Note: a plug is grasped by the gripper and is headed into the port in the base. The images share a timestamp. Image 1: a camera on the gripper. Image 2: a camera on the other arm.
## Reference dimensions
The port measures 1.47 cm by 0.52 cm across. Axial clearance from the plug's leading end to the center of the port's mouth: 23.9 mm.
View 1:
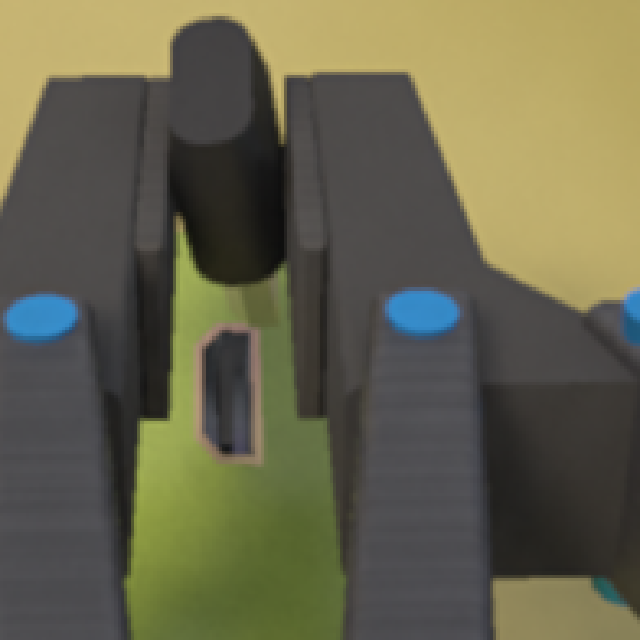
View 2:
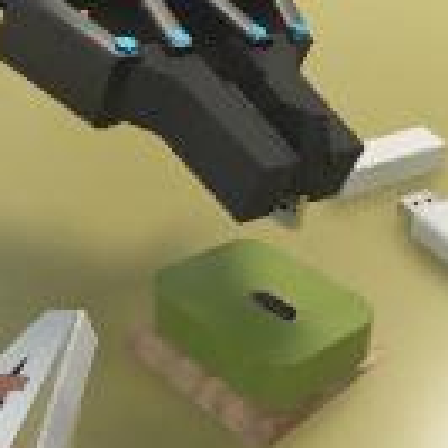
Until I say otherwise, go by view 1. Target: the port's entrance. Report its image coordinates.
[227, 391]
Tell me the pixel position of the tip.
[253, 264]
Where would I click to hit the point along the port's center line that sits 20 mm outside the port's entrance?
[240, 286]
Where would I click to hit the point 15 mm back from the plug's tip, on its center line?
[230, 168]
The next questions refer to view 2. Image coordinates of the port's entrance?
[275, 304]
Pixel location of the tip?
[277, 219]
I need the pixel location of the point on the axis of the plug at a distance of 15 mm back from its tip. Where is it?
[290, 157]
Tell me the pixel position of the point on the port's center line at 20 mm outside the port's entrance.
[279, 233]
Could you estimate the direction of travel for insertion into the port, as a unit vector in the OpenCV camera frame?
[-0.14, 0.86, 0.49]
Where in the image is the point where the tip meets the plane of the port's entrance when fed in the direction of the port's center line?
[272, 305]
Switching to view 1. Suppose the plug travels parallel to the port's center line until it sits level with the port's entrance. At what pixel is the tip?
[236, 392]
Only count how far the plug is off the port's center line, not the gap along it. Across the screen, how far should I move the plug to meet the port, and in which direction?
0.9 mm to the left
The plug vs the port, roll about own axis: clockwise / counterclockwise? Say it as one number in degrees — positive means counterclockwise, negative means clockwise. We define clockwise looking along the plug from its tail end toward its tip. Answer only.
0
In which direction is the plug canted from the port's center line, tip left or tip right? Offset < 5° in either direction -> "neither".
Right
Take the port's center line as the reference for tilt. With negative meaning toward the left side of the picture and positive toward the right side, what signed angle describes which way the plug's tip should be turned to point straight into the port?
-11°
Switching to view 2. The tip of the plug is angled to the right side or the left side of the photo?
It is angled to the left side.
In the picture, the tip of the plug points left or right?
left
